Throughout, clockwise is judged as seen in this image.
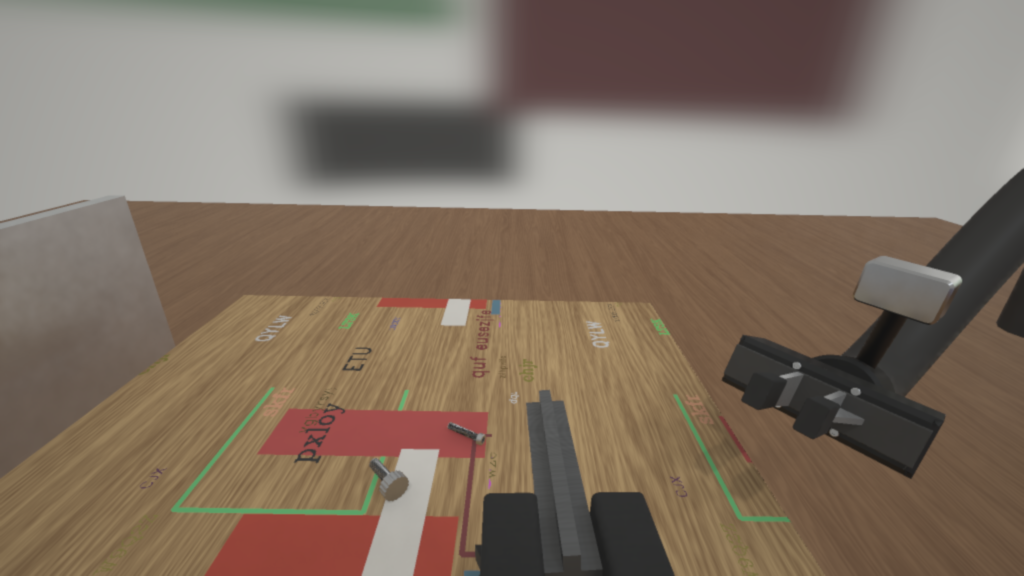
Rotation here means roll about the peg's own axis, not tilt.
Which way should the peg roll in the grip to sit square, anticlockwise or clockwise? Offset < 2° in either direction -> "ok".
Clockwise
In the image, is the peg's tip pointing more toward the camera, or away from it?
Away
